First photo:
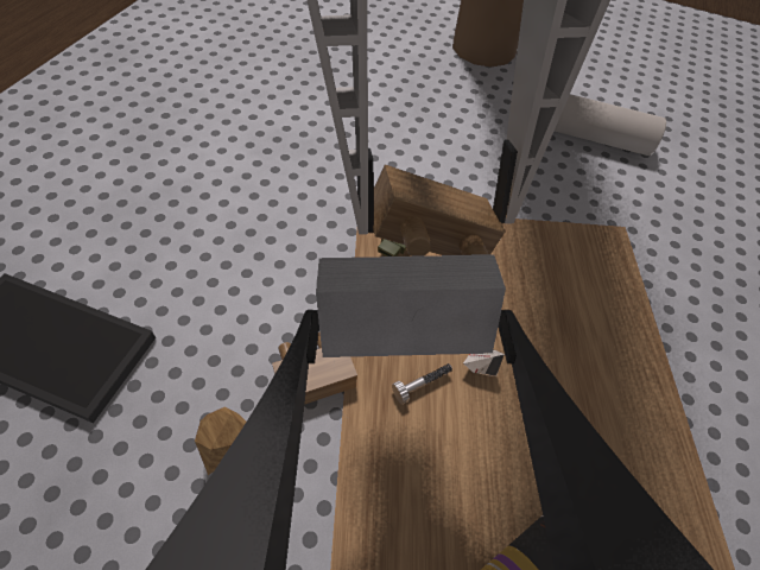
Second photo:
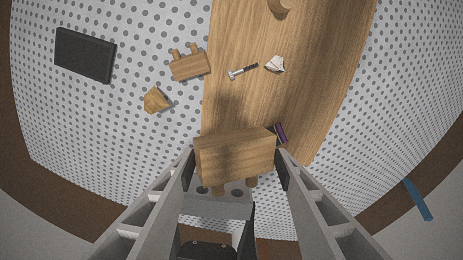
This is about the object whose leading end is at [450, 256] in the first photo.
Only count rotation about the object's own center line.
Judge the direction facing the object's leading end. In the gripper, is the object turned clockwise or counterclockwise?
Clockwise

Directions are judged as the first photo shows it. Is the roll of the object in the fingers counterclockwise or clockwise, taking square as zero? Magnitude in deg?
Clockwise, 23°

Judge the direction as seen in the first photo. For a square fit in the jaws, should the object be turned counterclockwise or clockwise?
Counterclockwise

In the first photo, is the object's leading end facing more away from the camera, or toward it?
Toward

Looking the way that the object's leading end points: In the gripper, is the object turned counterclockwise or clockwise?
Counterclockwise
